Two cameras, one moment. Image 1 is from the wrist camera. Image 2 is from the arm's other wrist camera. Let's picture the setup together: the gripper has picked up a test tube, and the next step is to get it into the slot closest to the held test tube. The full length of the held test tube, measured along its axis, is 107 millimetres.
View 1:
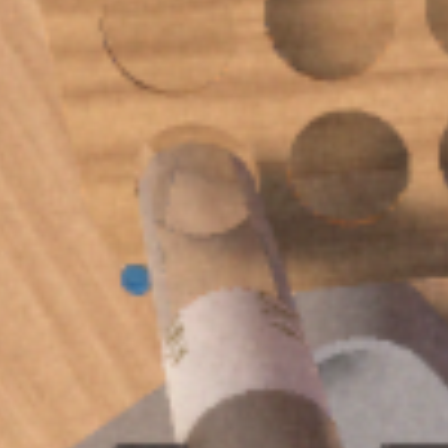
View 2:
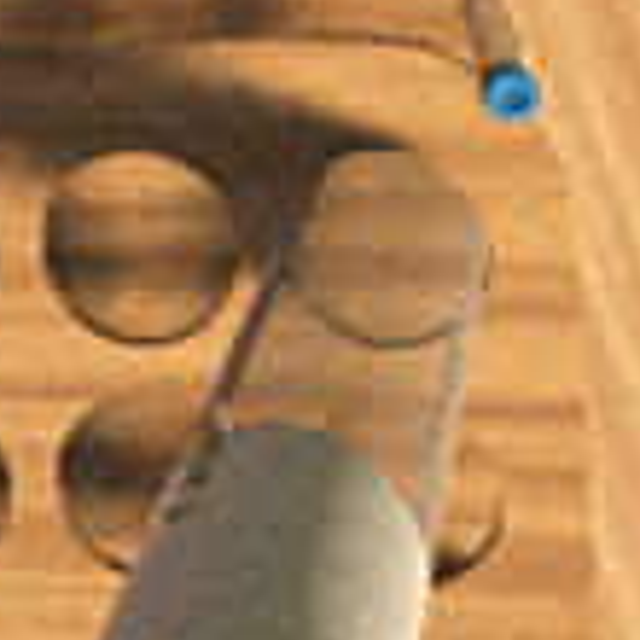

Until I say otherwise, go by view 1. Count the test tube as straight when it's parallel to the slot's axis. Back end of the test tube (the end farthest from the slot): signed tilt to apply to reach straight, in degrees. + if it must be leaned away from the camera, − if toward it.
4°
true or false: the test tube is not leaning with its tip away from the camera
false
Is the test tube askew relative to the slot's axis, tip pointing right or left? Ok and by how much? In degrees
9° left
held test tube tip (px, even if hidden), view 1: (197, 196)
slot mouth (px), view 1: (197, 182)
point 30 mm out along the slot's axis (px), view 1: (181, 266)
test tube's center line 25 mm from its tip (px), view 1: (213, 261)
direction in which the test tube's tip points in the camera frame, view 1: [-0.26, -0.54, 0.80]
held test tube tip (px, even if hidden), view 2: (388, 240)
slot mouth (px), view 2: (386, 250)
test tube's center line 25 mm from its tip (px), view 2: (350, 361)
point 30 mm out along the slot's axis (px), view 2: (402, 401)
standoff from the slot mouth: 1.6 mm
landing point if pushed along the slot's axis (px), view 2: (387, 234)
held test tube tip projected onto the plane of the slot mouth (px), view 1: (198, 192)
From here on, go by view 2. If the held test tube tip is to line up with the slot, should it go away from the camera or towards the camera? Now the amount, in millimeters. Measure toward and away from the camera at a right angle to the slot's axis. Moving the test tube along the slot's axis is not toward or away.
1.6 mm away
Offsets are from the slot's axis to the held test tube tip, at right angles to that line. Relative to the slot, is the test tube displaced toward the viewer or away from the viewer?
Toward the viewer
